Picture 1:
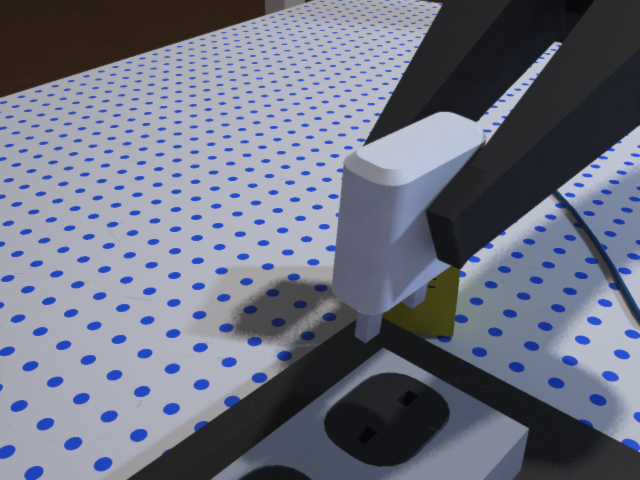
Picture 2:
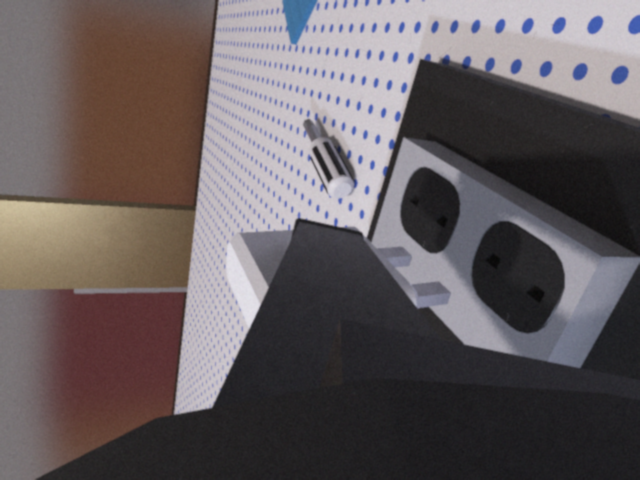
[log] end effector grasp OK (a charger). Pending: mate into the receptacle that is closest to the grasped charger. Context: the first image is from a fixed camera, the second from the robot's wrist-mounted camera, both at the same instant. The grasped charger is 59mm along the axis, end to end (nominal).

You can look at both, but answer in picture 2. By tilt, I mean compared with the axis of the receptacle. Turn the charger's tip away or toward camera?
away

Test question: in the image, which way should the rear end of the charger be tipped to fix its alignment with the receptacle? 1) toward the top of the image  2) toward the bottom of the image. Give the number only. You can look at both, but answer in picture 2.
1

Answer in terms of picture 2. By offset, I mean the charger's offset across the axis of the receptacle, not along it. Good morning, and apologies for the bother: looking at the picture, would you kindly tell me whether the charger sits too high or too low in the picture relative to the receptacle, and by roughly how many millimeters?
Too high, by 0.7 mm

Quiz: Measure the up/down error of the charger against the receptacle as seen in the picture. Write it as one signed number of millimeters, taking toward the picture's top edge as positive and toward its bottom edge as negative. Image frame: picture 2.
+0.7 mm

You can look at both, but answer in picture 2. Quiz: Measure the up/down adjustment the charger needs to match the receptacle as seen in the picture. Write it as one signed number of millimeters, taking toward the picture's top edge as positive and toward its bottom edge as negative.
-0.7 mm
